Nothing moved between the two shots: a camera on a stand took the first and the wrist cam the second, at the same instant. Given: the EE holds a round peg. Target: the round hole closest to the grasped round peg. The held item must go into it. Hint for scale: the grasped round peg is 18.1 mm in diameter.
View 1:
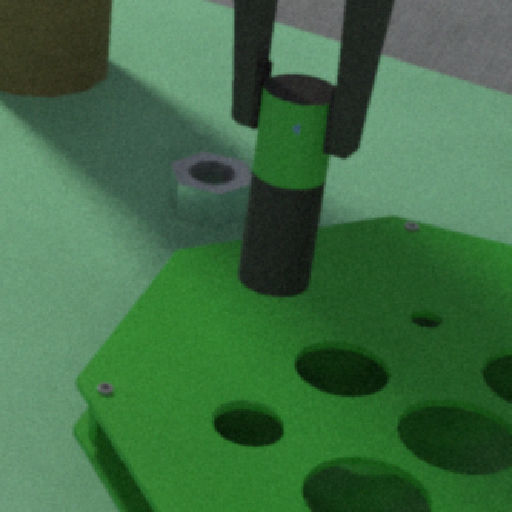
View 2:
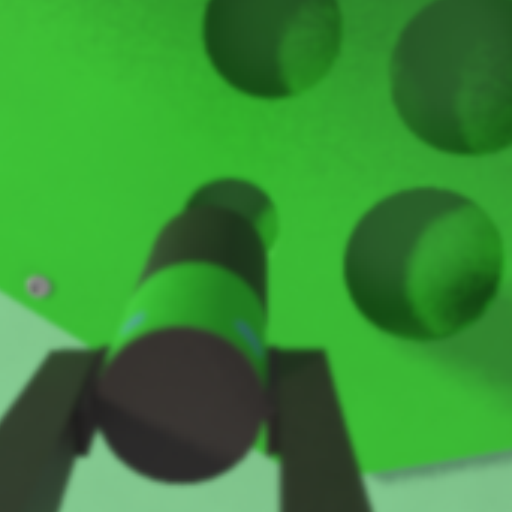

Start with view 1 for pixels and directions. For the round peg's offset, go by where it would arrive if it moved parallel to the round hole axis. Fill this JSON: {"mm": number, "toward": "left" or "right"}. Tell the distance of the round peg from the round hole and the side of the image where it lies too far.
{"mm": 1.4, "toward": "right"}

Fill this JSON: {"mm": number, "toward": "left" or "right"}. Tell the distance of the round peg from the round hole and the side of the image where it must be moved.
{"mm": 1.4, "toward": "left"}

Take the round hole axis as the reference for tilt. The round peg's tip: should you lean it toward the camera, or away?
away

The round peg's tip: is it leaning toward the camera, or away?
toward

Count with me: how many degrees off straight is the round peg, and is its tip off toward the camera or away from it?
2 degrees, toward the camera.

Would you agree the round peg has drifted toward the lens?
No

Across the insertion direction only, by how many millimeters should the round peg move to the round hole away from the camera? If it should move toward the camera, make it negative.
-6.6 mm

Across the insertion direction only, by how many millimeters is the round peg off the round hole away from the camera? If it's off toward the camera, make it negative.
+6.6 mm
